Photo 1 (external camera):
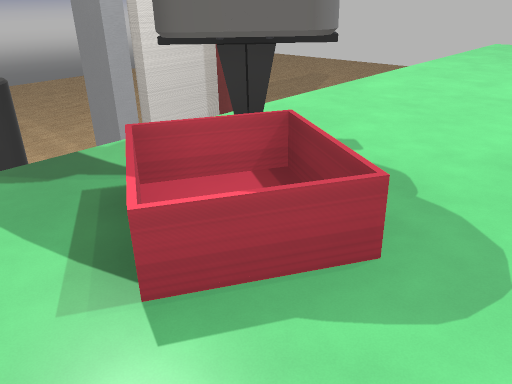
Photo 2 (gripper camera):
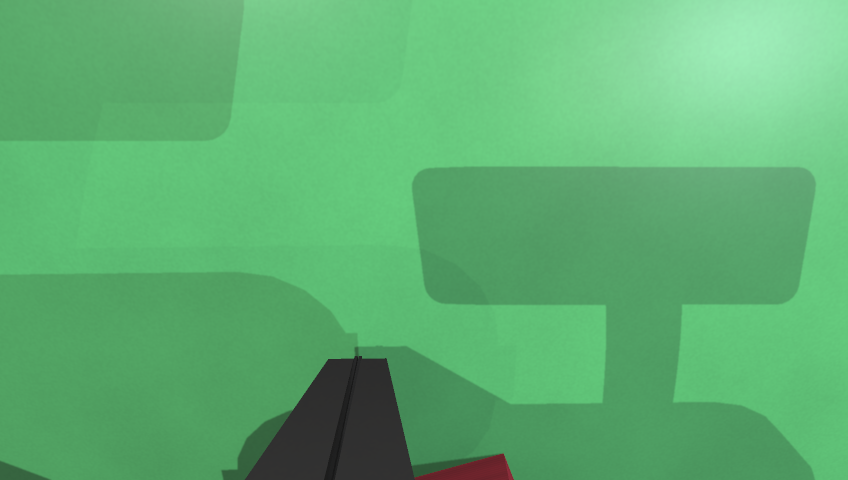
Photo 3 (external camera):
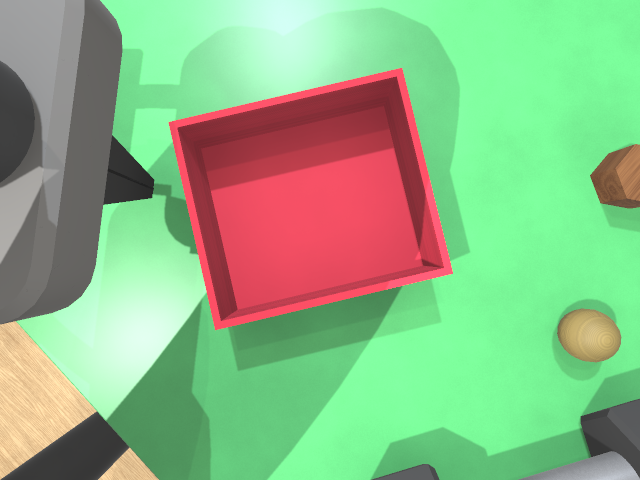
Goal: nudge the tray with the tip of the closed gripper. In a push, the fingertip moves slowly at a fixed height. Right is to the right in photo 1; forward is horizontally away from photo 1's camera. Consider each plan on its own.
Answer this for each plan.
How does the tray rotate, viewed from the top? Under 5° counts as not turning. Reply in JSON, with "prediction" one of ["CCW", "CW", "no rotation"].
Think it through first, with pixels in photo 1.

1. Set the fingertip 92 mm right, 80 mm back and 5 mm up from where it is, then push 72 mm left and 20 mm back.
Center of mass: (235, 192)
Path: (394, 172) to (282, 187)
The line of the push goes through the center of mass.
That leaves almost no lever to turn it.
Answer: {"prediction": "no rotation"}

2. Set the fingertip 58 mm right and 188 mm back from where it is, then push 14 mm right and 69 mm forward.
Center of mass: (235, 192)
Path: (385, 283) to (377, 208)
Looking along the push, its line passes 80 mm right of the center of mass.
Pushing on the right turns it counterclockwise.
Answer: {"prediction": "CCW"}

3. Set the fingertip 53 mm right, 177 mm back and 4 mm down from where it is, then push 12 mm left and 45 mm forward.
Center of mass: (235, 192)
Path: (367, 276) to (323, 227)
Looking along the push, its line passes 39 mm right of the center of mass.
Pushing on the right turns it counterclockwise.
Answer: {"prediction": "CCW"}

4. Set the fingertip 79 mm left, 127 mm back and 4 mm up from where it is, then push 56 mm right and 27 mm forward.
Center of mass: (235, 192)
Path: (100, 215) to (208, 192)
Looking along the push, its line passes 13 mm left of the center of mass.
Pushing on the left turns it clockwise.
Answer: {"prediction": "CW"}

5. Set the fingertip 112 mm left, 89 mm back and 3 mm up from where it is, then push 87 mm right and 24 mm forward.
Center of mass: (235, 192)
Path: (65, 188) to (210, 171)
Looking along the push, its line passes 45 mm left of the center of mass.
Pushing on the left turns it clockwise.
Answer: {"prediction": "CW"}
